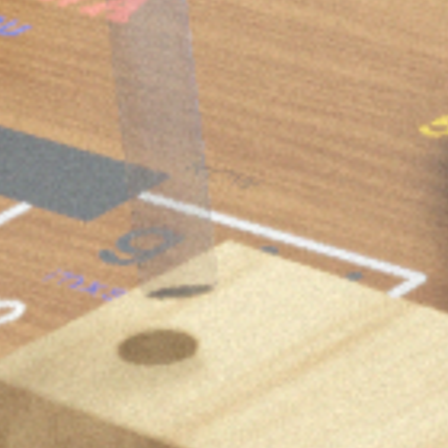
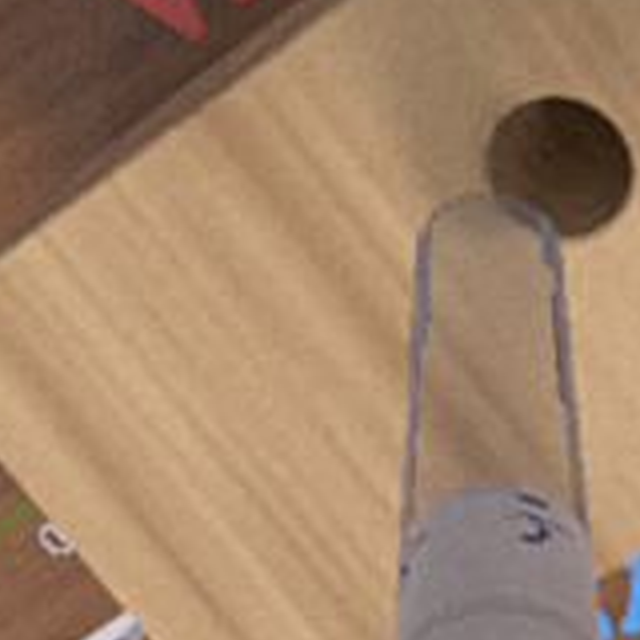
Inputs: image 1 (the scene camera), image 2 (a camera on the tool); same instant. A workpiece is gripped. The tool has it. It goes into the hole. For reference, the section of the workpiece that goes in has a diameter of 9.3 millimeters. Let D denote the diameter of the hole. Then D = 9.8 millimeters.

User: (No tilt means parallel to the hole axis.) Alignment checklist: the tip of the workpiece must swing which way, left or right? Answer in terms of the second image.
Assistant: right
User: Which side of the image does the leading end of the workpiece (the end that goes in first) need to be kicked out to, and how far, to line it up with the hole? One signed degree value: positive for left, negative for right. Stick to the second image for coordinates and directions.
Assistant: -15.2°
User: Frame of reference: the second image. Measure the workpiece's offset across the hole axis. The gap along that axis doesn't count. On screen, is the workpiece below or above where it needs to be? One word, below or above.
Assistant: below
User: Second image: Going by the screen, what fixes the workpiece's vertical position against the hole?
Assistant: Bring it higher
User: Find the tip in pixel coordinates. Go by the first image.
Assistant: (180, 292)
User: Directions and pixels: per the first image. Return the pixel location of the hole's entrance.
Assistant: (157, 345)
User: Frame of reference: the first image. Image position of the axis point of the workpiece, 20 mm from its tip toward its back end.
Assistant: (160, 124)
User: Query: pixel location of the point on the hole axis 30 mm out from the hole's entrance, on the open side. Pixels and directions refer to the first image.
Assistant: (138, 113)
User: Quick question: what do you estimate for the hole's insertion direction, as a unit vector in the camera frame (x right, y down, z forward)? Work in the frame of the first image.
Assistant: [0.05, 0.89, 0.45]
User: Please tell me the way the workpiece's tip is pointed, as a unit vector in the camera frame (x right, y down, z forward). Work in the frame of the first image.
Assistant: [0.11, 0.97, 0.20]
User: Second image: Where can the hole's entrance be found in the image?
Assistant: (557, 170)
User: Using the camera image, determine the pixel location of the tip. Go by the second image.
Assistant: (487, 254)
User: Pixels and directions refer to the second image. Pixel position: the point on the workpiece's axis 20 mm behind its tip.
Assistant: (491, 402)
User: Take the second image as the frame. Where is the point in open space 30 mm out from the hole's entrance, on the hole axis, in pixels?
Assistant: (430, 374)
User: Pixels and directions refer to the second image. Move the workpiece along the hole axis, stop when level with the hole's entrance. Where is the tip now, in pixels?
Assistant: (518, 207)
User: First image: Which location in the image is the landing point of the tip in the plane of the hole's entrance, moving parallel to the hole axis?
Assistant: (185, 351)
